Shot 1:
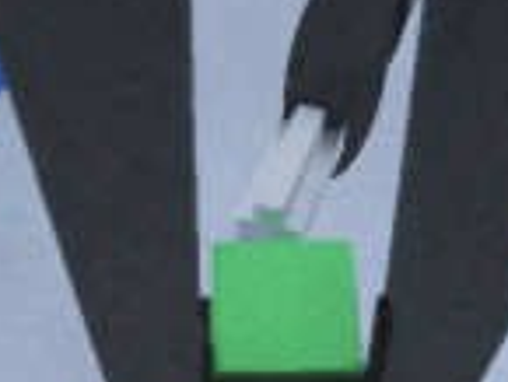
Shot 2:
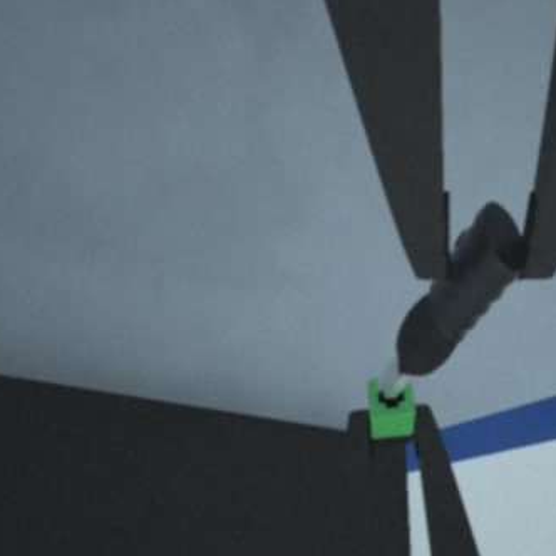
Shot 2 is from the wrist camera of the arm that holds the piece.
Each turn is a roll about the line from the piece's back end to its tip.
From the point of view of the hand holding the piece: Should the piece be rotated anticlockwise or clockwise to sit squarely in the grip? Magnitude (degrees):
9° clockwise
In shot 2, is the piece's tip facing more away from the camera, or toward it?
Away
